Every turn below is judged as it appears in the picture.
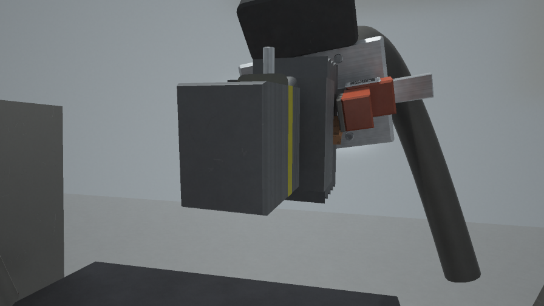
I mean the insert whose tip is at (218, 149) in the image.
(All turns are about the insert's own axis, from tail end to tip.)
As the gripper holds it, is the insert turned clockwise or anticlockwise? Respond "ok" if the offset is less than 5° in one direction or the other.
Clockwise
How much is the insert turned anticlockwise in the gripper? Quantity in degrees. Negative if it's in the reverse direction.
-9
